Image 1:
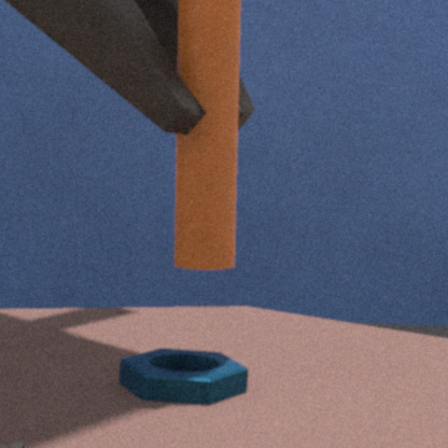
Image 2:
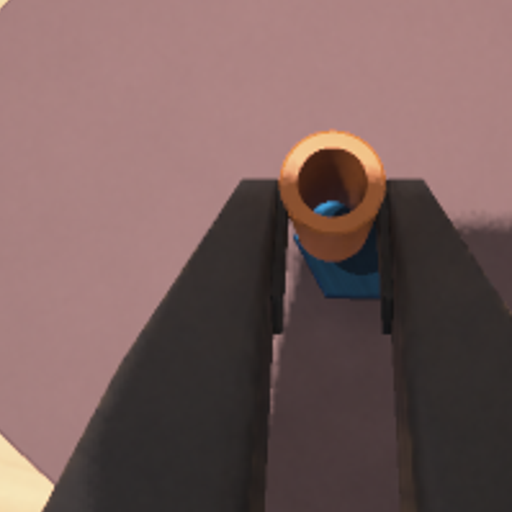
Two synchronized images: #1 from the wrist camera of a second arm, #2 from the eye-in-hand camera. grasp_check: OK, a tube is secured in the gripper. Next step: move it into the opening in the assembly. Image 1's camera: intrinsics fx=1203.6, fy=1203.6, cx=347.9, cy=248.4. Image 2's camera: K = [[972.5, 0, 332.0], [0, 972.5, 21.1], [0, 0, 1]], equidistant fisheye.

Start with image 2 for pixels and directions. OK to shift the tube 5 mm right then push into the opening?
Not yet. Swing the tube's tail end 3 degrees up in the image, pivoting on its tip. Then make that move, and slide it straight in.
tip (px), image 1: x=204, y=265
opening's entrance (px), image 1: x=184, y=362
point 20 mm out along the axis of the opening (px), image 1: x=191, y=245
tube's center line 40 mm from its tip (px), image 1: x=209, y=25
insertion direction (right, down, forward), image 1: [-0.08, 0.99, 0.15]
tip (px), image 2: x=332, y=225
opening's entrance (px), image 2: x=361, y=238
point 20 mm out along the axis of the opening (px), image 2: x=366, y=220
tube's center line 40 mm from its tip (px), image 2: x=332, y=189
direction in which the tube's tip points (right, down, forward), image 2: [0.00, 0.30, 0.95]
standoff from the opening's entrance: 16 mm
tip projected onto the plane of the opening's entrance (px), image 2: x=332, y=239
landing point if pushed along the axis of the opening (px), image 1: x=199, y=357

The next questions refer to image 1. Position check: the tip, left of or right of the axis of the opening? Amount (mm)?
right, 2 mm

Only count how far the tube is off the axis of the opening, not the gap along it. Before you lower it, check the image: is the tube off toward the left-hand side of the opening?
No
